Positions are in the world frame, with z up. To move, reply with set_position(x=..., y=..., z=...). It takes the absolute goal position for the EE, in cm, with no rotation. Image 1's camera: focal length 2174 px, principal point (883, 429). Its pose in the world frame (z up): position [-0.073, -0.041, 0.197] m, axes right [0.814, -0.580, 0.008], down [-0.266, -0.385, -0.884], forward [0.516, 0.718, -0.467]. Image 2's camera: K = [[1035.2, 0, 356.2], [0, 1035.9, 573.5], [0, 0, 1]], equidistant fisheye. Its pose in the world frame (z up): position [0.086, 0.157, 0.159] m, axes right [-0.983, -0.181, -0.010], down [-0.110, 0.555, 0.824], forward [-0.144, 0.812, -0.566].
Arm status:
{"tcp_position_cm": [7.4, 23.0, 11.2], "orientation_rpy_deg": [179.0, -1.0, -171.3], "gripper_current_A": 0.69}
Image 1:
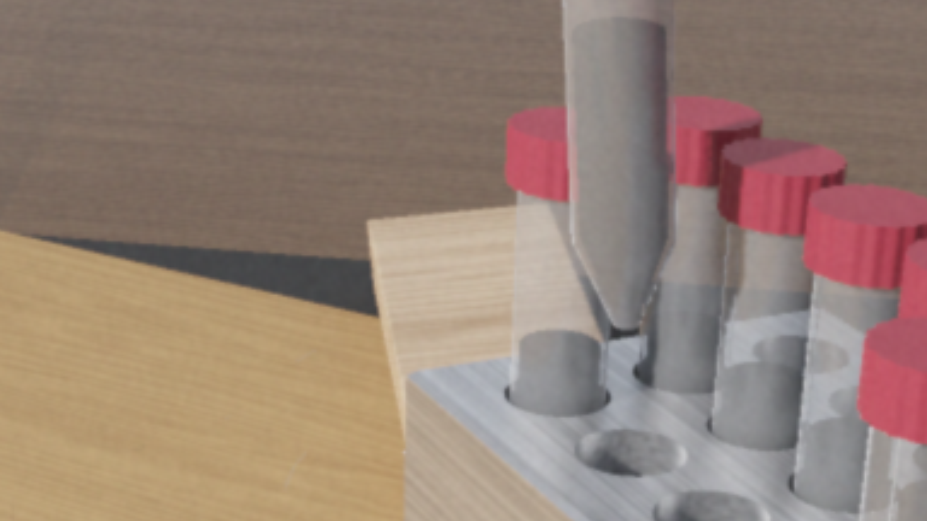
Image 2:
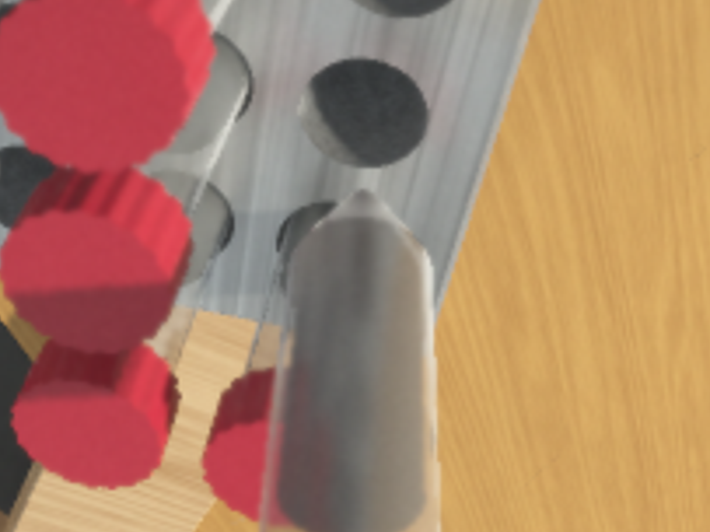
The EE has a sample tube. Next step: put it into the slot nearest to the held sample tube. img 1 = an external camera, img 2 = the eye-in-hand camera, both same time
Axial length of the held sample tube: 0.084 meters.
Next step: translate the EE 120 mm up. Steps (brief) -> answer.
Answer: Now at [7.4, 23.0, 11.2]
Move by [0.0, 0.0, 12.0]
x: 7.4 + 0.0 = 7.4
y: 23.0 + 0.0 = 23.0
z: 11.2 + 12.0 = 23.2
Final answer: set_position(x=7.4, y=23.0, z=23.2)
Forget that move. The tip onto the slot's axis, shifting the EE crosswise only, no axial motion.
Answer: set_position(x=7.7, y=23.1, z=11.2)
